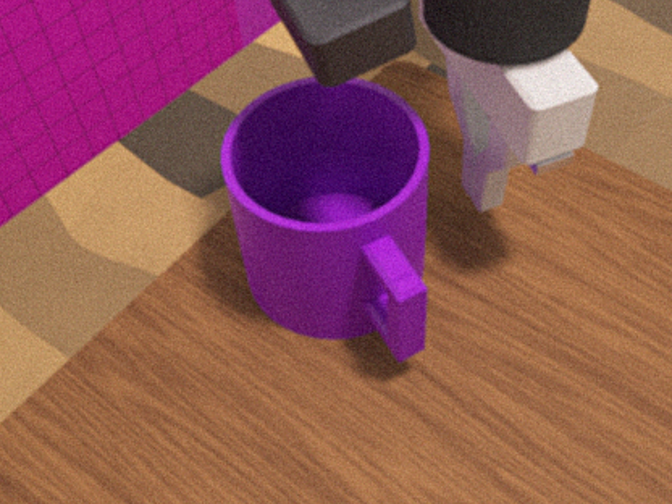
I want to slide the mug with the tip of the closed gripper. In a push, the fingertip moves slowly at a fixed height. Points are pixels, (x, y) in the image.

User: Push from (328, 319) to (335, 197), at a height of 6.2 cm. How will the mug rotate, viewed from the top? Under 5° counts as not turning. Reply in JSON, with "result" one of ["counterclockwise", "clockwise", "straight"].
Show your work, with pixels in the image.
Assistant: In the image, it goes mostly up.
The center of mass is at (337, 228). Projected to the push's height, it's at (333, 184).
The push's line passes through the center of mass.
Pushing up, through the center of mass, slides it with almost no turn.
Answer: {"result": "straight"}
